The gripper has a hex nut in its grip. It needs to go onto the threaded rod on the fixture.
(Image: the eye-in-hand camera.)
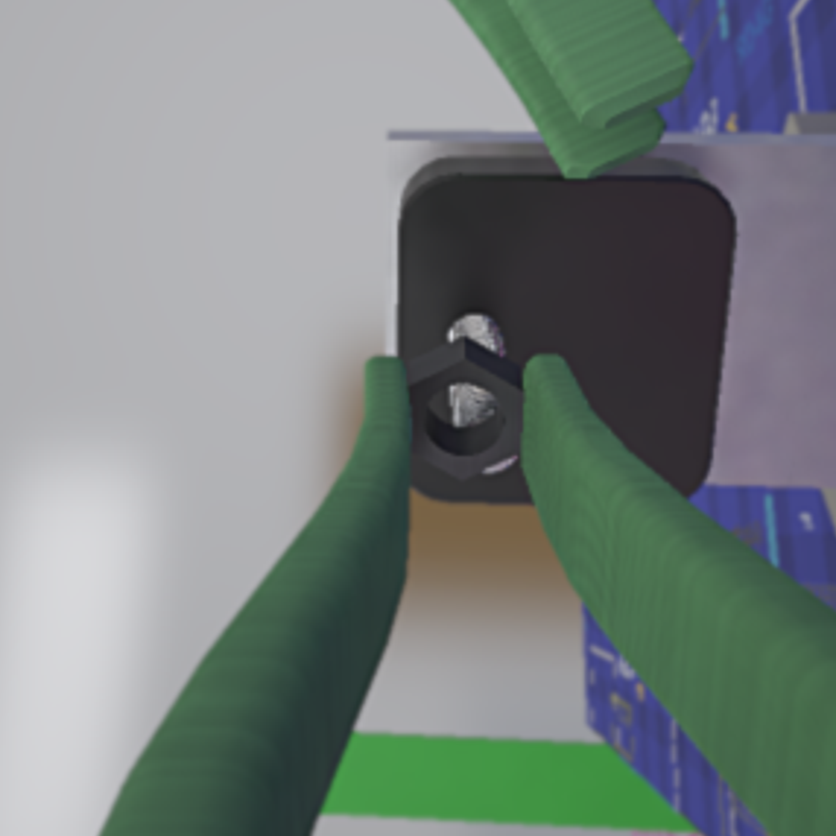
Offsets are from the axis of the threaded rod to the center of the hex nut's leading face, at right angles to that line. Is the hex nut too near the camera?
Yes
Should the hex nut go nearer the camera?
No
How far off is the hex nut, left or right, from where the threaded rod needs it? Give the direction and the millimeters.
3 mm left
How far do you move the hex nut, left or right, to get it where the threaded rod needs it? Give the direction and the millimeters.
3 mm right
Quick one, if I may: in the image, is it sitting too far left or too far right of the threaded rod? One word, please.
left
